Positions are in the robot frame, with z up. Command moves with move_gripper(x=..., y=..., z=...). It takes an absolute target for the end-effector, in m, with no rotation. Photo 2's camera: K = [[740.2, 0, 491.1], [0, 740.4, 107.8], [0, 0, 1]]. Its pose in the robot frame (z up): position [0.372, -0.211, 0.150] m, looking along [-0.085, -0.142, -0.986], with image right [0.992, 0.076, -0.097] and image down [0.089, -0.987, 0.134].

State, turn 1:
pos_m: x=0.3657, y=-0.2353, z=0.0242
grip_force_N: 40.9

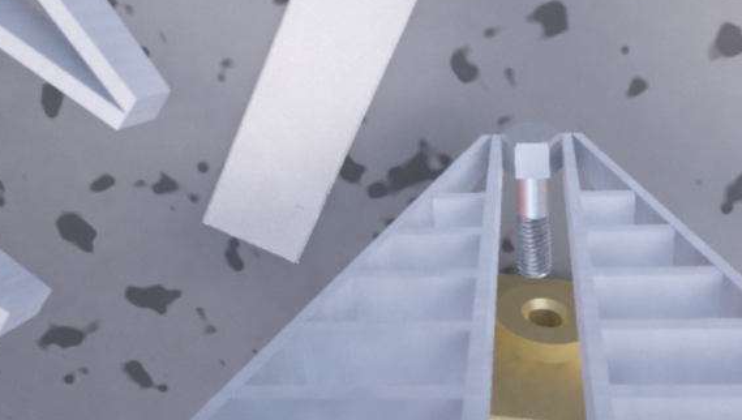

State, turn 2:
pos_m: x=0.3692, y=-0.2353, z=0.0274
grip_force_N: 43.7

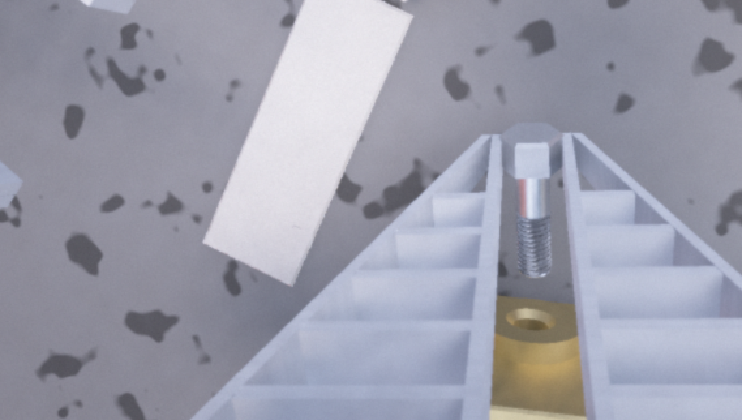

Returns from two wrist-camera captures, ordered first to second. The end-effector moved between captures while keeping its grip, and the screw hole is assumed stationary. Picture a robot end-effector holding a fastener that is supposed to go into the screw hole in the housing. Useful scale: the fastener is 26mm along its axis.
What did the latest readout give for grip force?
43.7 N
